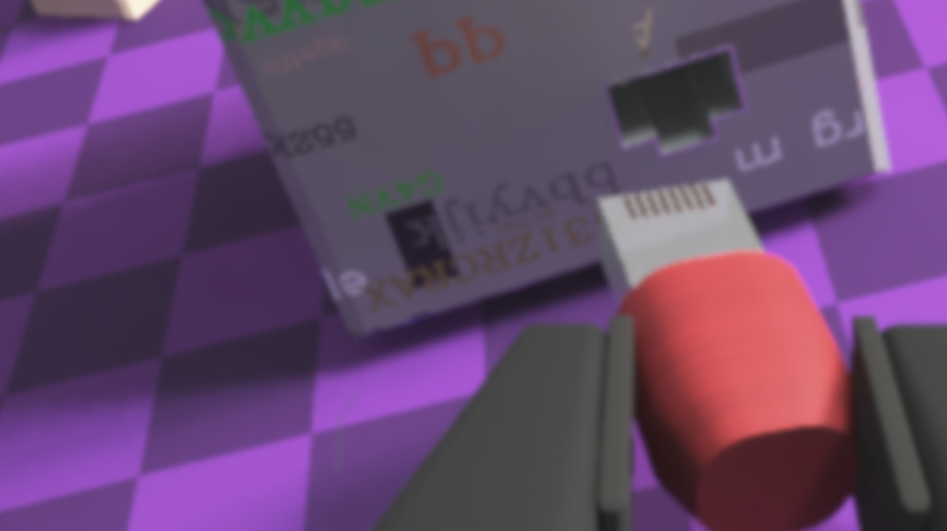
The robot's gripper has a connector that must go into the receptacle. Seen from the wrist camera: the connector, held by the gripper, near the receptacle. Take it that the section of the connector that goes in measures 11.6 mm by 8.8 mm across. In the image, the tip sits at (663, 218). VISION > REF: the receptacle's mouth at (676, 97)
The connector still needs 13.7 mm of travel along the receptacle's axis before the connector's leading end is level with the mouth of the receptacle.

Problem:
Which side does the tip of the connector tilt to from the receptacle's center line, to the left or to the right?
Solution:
Left
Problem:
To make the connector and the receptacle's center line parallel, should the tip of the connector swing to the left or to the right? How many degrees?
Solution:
Right, 2 degrees
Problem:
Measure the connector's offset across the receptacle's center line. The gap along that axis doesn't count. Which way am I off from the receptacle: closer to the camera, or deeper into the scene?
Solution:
Deeper into the scene.
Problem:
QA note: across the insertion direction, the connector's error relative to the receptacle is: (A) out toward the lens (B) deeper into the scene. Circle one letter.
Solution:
B
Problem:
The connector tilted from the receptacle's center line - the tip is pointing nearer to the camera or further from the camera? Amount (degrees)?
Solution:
0 degrees
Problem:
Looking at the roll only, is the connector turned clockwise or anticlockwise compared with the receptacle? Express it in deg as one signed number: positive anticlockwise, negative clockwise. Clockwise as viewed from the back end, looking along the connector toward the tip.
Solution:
-12
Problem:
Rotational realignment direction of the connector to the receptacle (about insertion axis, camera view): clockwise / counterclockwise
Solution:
counterclockwise
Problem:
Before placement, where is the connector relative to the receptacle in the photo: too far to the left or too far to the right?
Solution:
It's too far to the left.
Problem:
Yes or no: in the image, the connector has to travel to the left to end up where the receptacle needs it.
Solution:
No
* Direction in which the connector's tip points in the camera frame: [-0.24, -0.51, 0.82]
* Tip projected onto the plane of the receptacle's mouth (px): (632, 136)
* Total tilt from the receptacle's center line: 2 degrees
